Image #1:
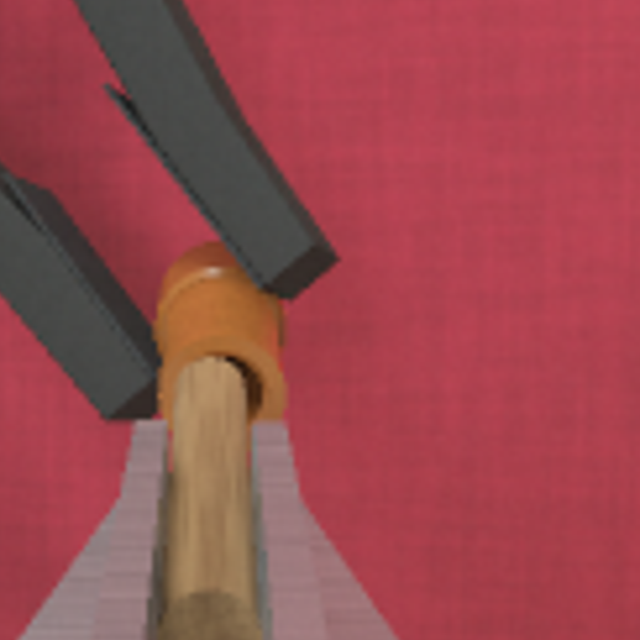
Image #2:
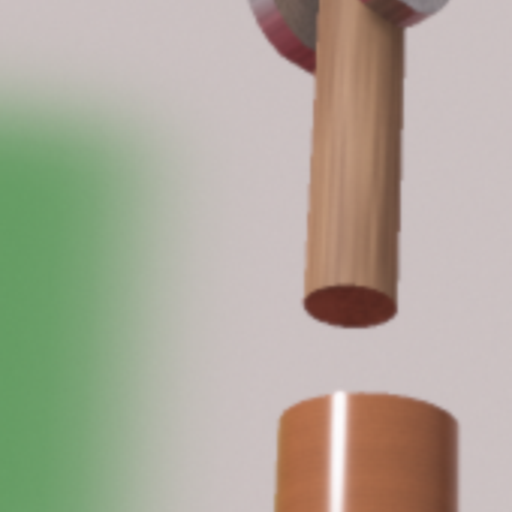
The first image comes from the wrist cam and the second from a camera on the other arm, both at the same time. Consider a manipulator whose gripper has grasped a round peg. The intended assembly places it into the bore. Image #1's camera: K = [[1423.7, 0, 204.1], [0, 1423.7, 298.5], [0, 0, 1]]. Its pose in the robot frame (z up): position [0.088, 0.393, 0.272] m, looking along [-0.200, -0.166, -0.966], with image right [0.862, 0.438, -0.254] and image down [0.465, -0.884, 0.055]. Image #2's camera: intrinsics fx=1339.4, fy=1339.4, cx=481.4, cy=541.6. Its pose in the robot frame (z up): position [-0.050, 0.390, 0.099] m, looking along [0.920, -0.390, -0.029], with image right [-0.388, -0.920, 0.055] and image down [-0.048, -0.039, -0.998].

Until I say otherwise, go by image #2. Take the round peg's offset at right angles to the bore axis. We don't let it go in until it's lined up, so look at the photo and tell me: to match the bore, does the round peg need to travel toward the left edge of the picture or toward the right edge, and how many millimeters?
Toward the right edge, 1.9 mm
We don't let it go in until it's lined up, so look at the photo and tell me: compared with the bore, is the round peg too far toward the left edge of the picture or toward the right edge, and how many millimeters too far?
Toward the left edge, 1.9 mm
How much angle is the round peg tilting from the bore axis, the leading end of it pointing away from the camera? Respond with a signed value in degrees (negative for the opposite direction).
-1
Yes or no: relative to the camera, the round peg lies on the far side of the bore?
No
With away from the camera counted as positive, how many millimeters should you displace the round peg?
3.8 mm
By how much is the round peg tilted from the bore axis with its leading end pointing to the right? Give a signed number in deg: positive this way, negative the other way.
-1
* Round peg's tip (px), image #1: (210, 390)
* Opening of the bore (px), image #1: (222, 396)
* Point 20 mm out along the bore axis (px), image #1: (223, 457)
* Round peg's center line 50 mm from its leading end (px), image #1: (209, 599)
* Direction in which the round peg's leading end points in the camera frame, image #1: [0.01, -0.28, 0.96]
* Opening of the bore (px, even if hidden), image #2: (369, 427)
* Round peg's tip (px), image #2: (350, 307)
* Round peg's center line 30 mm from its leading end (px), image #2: (362, 13)
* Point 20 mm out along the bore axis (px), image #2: (374, 221)
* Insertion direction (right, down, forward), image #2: [0.00, 0.96, -0.29]
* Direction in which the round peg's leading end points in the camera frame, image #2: [-0.01, 0.95, -0.30]
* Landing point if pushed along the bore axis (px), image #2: (347, 410)
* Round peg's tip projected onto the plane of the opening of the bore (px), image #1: (210, 365)
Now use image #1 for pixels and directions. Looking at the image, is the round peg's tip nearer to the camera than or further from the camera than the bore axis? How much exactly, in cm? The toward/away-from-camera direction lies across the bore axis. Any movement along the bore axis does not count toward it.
Nearer, 0.40 cm
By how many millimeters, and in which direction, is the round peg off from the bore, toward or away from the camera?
4.0 mm toward the camera
